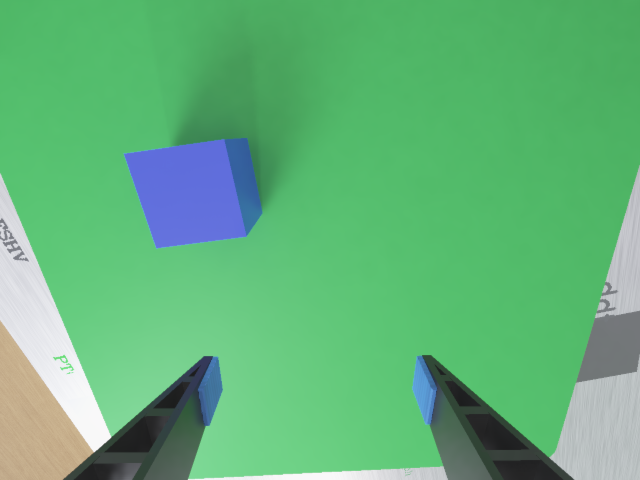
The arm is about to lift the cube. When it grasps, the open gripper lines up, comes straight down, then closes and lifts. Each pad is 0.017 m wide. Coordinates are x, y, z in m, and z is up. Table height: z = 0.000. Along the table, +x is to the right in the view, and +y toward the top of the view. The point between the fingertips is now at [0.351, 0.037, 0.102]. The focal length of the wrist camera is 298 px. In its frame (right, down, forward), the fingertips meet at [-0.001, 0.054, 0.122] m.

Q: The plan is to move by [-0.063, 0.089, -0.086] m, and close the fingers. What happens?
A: It's held firmly, and lifts cleanly.
